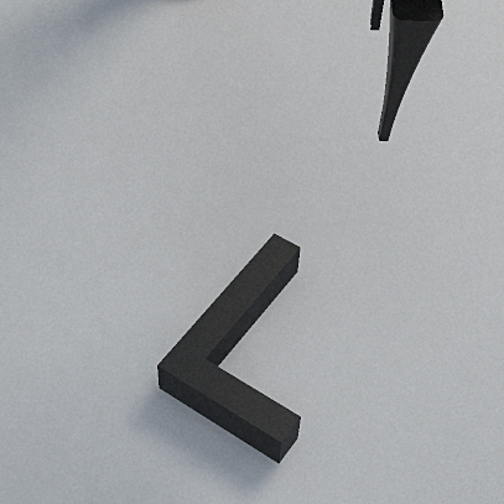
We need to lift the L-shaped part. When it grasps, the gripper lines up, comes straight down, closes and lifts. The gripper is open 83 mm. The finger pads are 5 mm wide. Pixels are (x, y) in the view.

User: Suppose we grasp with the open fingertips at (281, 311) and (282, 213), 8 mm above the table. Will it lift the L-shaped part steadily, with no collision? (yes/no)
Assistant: no
